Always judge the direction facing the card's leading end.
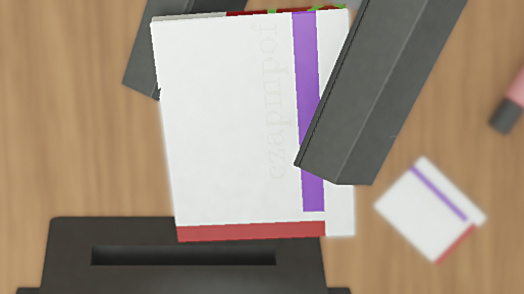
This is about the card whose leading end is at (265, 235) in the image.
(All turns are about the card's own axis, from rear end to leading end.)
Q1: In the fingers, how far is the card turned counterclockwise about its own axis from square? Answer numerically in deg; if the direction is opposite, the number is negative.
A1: -30
